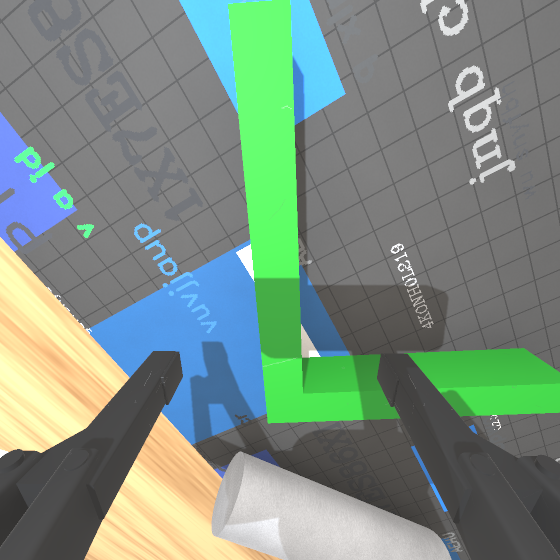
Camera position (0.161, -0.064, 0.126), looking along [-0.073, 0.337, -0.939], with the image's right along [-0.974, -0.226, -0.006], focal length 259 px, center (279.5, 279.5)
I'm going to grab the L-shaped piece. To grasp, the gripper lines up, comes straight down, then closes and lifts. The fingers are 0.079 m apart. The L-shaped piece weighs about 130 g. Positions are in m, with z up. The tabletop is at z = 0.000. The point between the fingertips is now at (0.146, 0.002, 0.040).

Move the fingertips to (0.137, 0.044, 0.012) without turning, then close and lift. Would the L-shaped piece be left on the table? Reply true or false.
true

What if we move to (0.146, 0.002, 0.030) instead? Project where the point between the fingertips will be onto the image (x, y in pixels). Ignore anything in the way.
(280, 350)

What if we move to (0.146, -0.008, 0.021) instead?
(285, 320)

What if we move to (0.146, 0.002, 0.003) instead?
(280, 319)

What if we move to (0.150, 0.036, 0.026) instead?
(255, 399)

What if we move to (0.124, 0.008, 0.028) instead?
(324, 367)

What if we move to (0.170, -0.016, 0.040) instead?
(227, 312)
